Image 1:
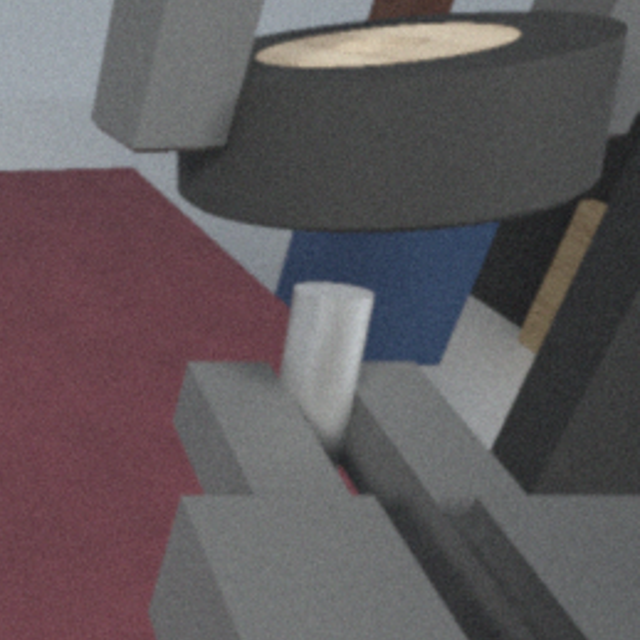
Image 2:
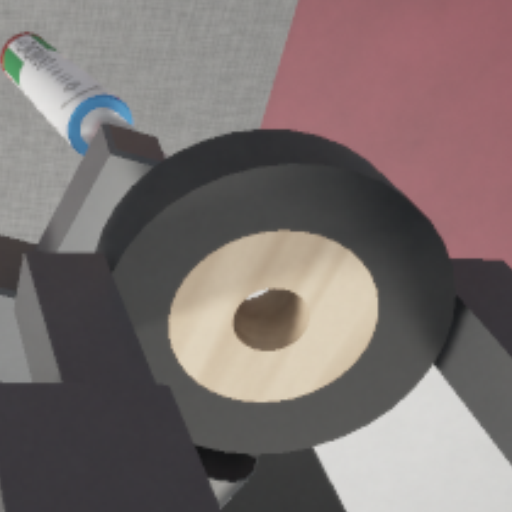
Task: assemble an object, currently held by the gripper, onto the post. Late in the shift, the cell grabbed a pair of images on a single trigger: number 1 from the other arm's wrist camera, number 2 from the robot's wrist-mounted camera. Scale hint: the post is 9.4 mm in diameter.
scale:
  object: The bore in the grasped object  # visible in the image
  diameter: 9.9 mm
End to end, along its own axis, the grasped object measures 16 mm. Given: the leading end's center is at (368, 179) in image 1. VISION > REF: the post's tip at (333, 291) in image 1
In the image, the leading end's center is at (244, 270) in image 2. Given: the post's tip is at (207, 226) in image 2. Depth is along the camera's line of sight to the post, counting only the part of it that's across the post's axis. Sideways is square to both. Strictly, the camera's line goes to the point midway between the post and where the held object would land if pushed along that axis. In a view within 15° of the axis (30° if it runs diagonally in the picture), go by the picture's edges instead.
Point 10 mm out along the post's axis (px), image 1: (347, 214)
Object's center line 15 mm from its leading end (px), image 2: (269, 316)
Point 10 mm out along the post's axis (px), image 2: (231, 248)
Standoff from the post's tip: 1.47 cm
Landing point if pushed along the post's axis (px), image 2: (208, 236)
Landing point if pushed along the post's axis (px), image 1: (346, 294)
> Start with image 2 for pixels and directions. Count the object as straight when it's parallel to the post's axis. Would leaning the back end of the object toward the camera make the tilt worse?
Yes
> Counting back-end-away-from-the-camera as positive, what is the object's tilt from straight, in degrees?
-6 degrees
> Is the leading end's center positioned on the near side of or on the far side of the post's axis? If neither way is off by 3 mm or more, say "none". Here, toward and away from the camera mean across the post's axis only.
none
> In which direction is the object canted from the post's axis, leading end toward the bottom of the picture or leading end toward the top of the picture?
Up
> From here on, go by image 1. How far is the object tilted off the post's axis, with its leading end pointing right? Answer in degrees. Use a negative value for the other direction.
5
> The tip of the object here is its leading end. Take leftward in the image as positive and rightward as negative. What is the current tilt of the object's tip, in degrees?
-5°
